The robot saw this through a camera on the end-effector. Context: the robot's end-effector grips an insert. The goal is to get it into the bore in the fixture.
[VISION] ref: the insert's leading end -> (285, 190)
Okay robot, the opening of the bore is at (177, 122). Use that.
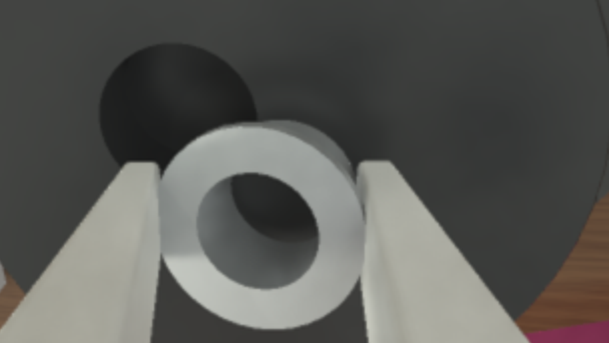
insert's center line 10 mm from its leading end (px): (269, 214)
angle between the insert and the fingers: 21 degrees
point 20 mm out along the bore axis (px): (153, 169)
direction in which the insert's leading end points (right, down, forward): [0.27, -0.39, 0.88]
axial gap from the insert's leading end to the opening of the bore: 3.3 mm
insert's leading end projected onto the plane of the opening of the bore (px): (286, 182)
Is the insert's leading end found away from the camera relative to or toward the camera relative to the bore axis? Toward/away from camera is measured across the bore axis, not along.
away
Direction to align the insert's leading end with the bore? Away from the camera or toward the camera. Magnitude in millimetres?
4.0 mm toward
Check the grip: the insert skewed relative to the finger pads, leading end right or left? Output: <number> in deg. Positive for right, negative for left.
16
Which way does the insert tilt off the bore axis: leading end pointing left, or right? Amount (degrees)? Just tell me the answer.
11 degrees right
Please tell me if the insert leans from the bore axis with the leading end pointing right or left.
right
